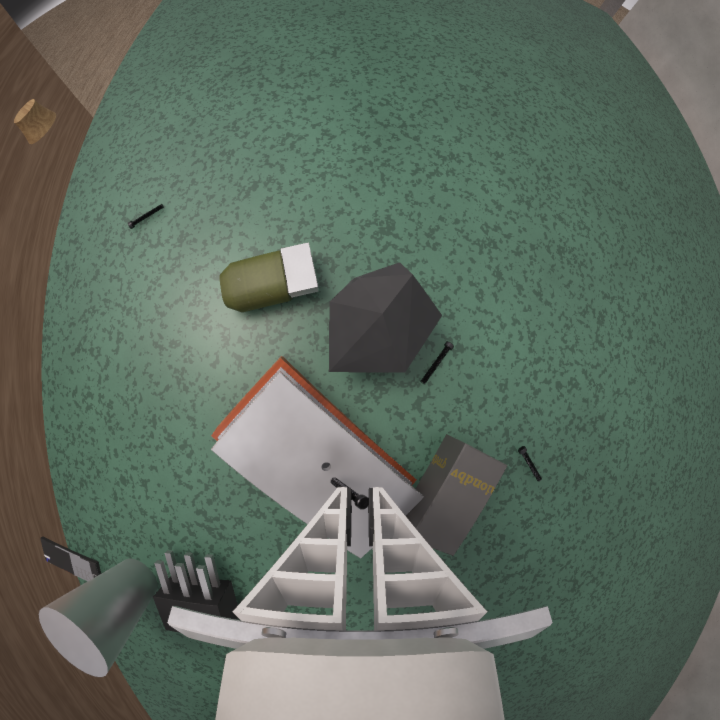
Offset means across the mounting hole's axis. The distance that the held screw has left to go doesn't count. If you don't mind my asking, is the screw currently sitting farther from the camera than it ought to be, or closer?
farther
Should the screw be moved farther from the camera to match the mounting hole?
No
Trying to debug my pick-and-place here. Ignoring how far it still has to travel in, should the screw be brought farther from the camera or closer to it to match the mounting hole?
Closer
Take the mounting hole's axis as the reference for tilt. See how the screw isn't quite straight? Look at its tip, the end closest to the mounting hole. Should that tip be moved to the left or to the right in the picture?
Right
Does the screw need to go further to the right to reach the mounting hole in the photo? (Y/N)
N
